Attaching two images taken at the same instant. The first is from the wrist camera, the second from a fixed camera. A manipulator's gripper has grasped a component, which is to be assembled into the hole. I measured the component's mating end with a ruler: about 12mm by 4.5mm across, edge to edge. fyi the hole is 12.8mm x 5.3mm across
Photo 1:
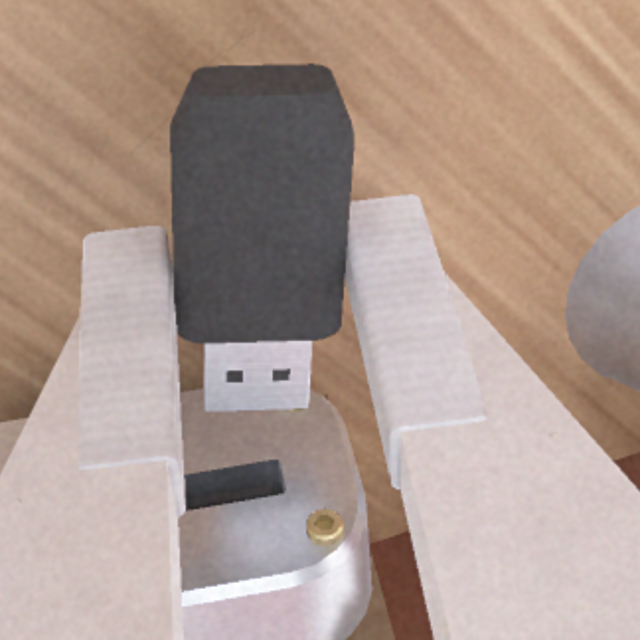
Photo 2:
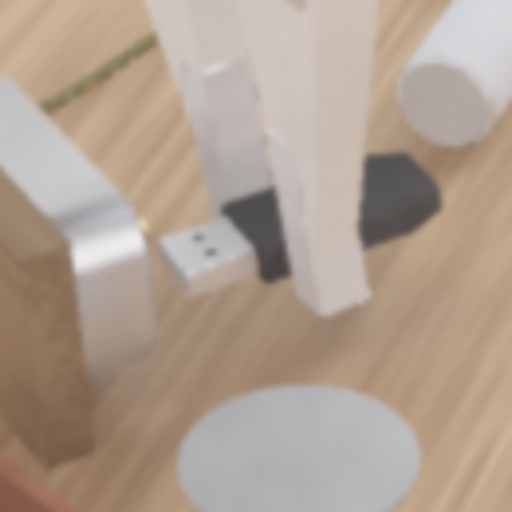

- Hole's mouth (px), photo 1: [229, 484]
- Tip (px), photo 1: [255, 396]
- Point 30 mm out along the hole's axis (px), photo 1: [199, 279]
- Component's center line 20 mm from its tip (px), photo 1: [258, 264]
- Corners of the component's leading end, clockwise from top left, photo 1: [203, 383], [304, 380], [309, 409], [204, 413]
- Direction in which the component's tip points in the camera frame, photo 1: [0.00, 0.86, 0.51]
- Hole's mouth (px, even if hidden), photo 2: [111, 245]
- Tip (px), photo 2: [173, 269]
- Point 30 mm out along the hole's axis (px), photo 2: [279, 185]
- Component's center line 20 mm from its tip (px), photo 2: [289, 228]
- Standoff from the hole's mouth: 8.0 mm
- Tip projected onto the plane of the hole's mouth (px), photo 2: [127, 285]
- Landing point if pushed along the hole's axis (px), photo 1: [261, 446]
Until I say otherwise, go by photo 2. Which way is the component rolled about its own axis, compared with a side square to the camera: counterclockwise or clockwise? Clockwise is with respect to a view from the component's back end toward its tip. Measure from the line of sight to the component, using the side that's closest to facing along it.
Counterclockwise
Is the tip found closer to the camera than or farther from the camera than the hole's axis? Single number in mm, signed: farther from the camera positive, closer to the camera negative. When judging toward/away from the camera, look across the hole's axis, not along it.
-0.7
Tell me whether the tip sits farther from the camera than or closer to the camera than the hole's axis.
Closer
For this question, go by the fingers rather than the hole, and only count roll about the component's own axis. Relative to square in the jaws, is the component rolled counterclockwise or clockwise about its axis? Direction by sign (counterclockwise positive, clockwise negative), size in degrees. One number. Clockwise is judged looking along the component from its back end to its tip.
-1.3
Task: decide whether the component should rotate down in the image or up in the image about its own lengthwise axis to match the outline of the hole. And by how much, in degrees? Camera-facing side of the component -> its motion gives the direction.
4.5 degrees down
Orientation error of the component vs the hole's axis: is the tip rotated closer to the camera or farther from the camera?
Farther
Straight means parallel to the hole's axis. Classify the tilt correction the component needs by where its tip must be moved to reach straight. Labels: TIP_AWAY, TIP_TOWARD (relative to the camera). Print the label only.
TIP_TOWARD
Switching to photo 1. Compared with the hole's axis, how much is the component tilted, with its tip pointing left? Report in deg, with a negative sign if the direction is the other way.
5.9
